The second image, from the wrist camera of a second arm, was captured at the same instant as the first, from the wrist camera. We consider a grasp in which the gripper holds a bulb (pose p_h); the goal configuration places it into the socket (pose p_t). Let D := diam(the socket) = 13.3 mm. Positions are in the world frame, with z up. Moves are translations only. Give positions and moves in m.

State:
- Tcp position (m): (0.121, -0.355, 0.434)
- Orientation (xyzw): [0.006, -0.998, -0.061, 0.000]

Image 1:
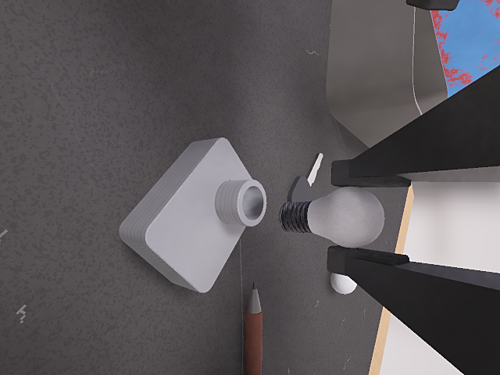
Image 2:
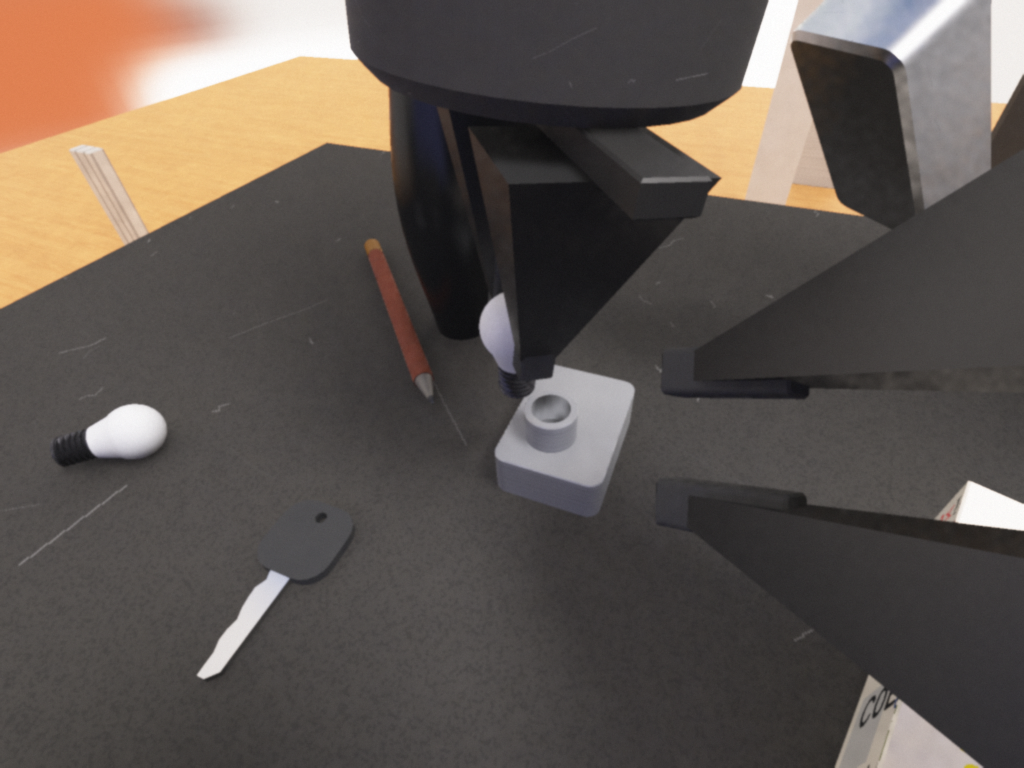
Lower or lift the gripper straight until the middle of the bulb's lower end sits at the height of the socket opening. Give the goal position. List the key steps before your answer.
Now at (0.121, -0.355, 0.434)
Move by (0.000, 0.000, -0.009)
x: 0.121 + 0.000 = 0.121
y: -0.355 + 0.000 = -0.355
z: 0.434 - 0.009 = 0.425
Answer: (0.121, -0.355, 0.425)
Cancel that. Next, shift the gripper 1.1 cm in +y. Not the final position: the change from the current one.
(0.000, 0.011, 0.000)
